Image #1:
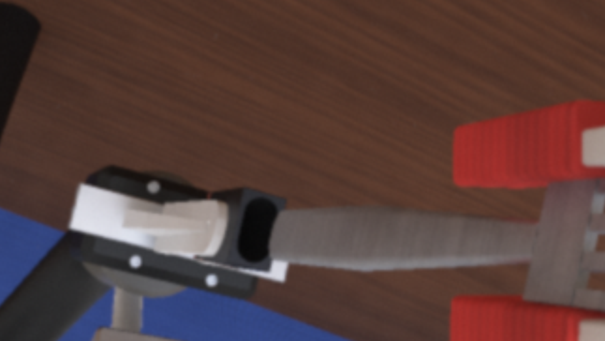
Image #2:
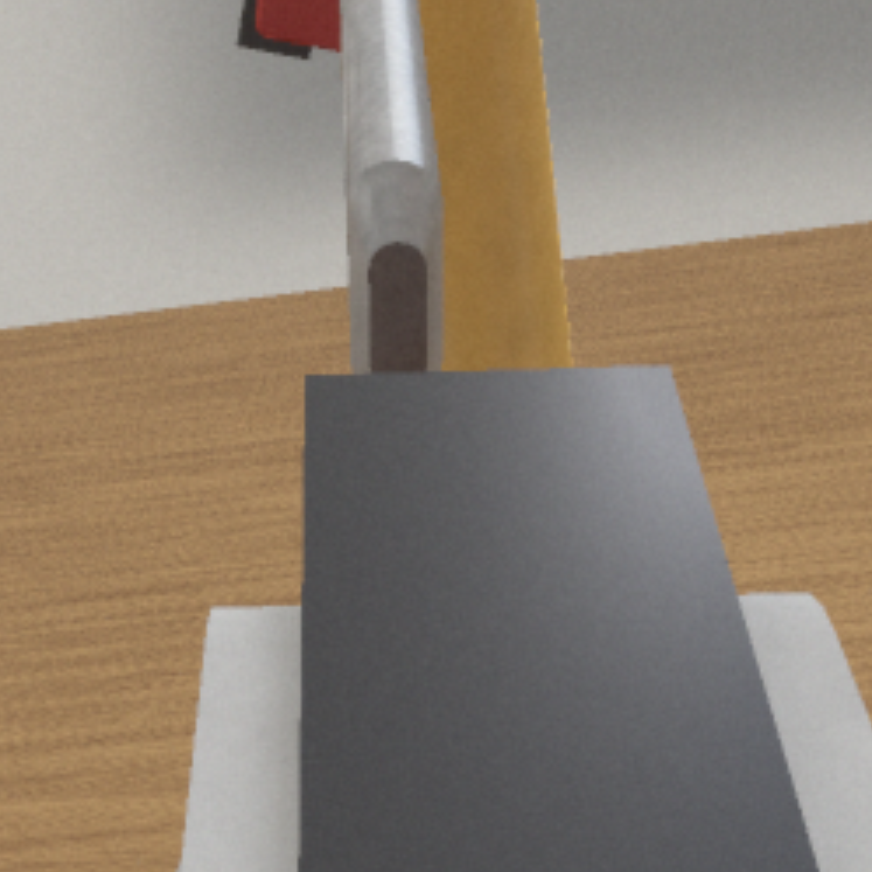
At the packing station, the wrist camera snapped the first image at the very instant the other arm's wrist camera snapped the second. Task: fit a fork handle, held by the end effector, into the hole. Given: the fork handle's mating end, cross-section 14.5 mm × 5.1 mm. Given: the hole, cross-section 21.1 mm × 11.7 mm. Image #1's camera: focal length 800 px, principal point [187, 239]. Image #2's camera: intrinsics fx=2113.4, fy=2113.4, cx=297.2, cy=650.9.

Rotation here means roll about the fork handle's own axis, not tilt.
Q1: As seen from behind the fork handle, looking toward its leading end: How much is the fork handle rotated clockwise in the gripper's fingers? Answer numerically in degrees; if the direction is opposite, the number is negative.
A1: 13

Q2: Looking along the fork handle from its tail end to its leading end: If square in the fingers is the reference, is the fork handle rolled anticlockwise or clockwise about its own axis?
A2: clockwise

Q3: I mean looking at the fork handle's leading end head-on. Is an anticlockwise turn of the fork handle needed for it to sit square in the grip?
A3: no

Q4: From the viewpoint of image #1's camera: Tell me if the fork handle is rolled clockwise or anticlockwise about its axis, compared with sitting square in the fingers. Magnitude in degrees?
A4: 13° clockwise
